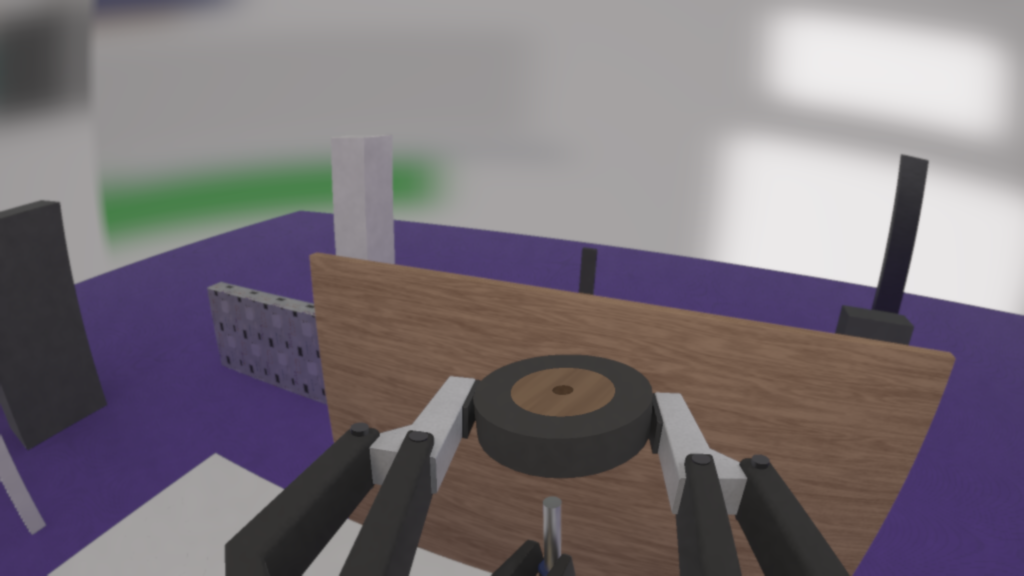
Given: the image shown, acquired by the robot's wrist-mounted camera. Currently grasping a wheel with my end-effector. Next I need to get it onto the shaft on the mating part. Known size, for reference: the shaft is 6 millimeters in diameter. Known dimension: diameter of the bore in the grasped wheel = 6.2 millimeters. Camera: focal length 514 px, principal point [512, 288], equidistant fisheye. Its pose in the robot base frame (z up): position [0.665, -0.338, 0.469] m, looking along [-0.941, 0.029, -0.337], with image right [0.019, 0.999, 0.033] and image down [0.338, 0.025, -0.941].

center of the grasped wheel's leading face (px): [563, 428]
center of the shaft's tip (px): [552, 502]
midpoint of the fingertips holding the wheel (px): [563, 402]
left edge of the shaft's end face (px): [542, 502]
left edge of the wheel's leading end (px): [478, 429]
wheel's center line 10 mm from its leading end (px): [563, 399]
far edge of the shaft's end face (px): [552, 496]
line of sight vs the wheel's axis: 58°
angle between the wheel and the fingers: 87°
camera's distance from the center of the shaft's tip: 17.1 cm
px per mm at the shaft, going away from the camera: 2.0
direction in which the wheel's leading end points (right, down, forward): [0.06, 0.96, 0.27]
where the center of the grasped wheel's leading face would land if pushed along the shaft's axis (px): [563, 495]

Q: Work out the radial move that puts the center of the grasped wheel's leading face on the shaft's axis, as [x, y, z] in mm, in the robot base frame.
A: [2.9, -3.9, -0.2]

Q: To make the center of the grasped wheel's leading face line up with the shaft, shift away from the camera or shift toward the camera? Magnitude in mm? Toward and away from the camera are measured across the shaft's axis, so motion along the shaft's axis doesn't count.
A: 3.2 mm toward

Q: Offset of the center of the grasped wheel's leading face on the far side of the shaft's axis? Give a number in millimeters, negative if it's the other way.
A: 3.2

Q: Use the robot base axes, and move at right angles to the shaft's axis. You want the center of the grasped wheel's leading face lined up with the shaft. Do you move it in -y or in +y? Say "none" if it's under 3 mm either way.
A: -y

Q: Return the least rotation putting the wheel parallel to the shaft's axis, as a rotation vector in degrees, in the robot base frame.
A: [-1, 1, 0]

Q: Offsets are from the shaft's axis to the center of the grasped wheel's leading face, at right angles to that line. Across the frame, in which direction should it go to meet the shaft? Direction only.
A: left

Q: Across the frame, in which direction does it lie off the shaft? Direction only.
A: right

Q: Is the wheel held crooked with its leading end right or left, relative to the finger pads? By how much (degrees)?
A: 5° right
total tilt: 1°
